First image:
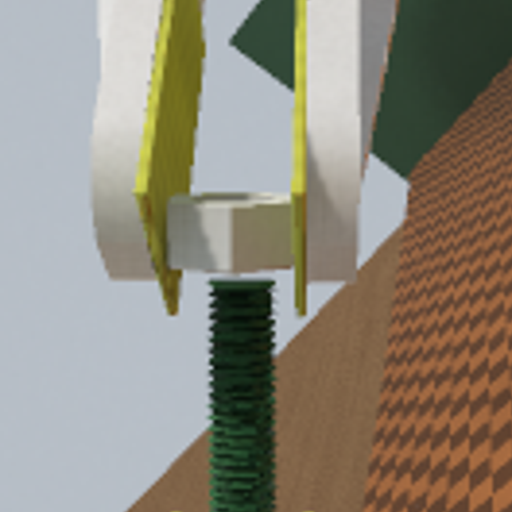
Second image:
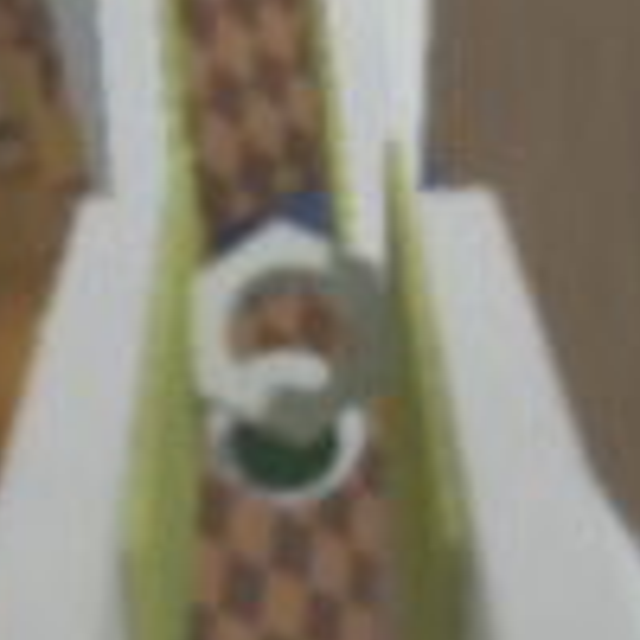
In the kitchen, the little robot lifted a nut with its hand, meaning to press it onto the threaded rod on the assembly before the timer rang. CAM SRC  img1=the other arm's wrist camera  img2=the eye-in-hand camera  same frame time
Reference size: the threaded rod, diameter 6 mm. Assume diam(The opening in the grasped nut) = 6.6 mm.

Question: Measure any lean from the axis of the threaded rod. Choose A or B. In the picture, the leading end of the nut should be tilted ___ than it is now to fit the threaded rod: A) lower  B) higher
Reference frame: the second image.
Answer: B
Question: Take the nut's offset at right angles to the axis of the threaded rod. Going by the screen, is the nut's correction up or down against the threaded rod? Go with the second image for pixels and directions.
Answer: The correction is down on the screen.
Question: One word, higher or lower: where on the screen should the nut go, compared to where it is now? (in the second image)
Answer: lower
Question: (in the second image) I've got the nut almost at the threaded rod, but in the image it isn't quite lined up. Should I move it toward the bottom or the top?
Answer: bottom
